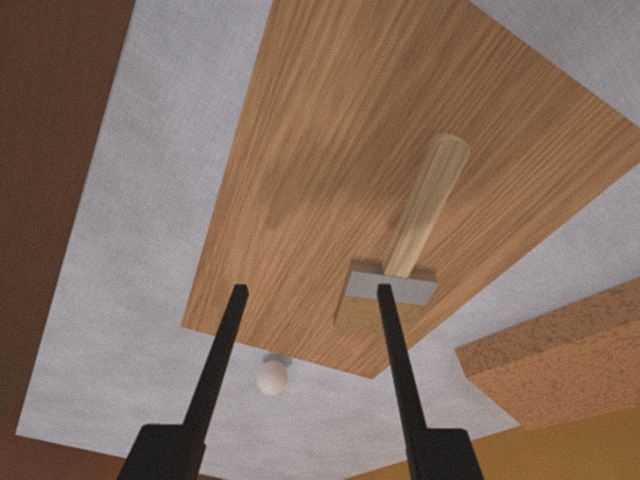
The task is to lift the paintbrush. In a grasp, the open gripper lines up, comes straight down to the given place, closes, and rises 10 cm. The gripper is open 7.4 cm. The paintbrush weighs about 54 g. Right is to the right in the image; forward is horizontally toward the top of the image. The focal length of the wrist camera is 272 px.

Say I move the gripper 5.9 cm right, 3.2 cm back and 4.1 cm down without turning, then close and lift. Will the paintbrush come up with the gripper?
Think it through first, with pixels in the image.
Open fingertips: (343, 279) and (441, 278)
Their height above the table: 0.8 cm
Way in: clear.
The fingers overlap it by 0.5 cm from their tips.
Width at the pads: 6.7 cm
Once gripped, the pads press on it about 5° from head-on.
Weight: about 54 g
Center of mass: (391, 278), 0.1 cm horizontally from the middle of where it's gripped
The pads can hold that.
Answer: Yes
